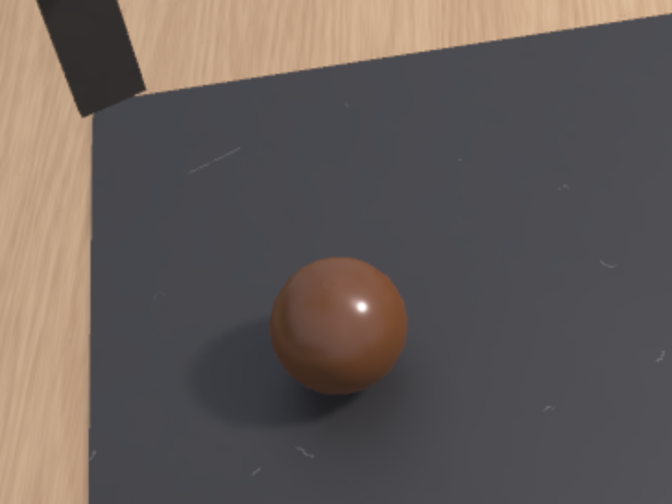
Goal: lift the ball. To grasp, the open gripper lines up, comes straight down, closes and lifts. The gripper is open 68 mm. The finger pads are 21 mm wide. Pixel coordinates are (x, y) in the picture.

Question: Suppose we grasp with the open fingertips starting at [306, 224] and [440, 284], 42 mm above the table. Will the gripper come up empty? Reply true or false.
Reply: true
